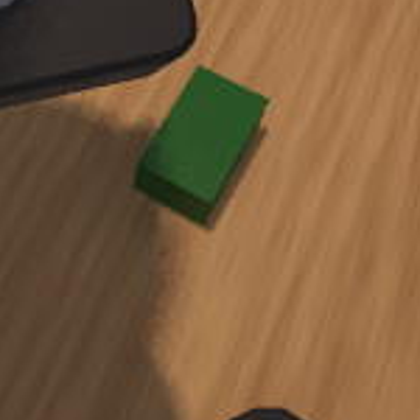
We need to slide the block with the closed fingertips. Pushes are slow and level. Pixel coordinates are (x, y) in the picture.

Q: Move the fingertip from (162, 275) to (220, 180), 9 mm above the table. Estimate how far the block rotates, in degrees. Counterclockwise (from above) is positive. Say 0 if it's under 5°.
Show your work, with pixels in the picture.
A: In the picture, it goes mostly up.
The center of mass is at (201, 143).
The push's line passes right of the center of mass.
Pushing up, right of the center of mass, turns it counterclockwise.
Answer: 32
